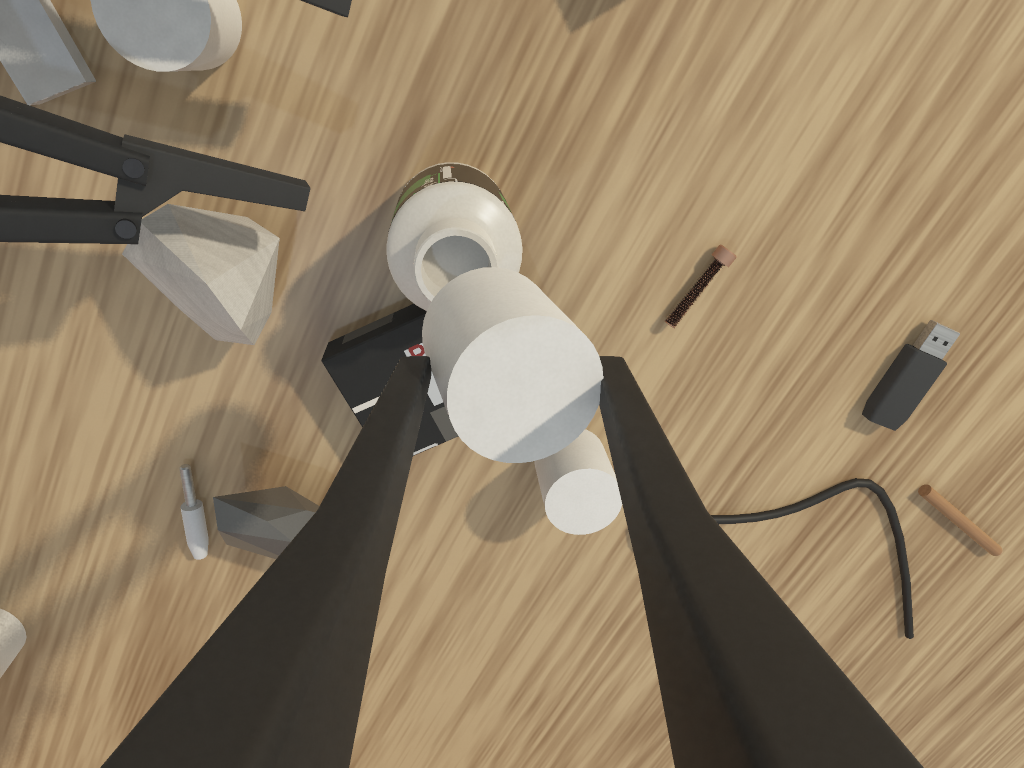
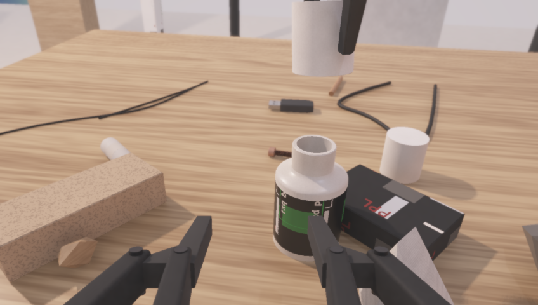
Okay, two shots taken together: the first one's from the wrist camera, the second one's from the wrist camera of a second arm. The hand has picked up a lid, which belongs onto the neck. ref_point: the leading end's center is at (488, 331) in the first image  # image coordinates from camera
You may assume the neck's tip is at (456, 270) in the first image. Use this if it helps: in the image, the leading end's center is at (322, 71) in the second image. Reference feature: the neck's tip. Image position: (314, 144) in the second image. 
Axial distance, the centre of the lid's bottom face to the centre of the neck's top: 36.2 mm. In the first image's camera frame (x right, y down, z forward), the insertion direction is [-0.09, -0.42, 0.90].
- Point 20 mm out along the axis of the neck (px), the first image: (458, 293)
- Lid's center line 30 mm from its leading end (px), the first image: (524, 388)
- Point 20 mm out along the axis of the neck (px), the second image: (317, 108)
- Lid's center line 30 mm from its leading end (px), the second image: (324, 5)
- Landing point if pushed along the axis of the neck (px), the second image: (316, 138)
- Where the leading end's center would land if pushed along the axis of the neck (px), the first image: (479, 284)

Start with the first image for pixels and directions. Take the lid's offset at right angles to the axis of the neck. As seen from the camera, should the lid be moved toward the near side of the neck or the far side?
near

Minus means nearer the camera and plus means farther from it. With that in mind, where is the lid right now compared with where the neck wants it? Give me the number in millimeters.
+4.4 mm

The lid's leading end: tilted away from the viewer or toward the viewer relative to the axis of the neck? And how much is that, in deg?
Toward, 1°

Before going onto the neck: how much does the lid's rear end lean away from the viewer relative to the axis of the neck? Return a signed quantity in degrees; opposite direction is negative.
1

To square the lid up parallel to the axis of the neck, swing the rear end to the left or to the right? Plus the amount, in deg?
Left, 9°

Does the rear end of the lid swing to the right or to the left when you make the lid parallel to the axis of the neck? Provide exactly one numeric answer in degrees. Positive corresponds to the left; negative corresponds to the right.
9

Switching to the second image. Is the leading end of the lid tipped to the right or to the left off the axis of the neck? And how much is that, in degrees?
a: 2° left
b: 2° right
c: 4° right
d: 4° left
c

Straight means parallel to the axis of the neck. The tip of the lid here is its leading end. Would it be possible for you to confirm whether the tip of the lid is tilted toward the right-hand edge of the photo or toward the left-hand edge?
It is tilted toward the right-hand edge.

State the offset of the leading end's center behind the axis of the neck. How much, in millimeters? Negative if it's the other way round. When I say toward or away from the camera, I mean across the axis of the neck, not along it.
7.1

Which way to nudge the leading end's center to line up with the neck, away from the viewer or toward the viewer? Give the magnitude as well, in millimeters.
Toward, 7.1 mm
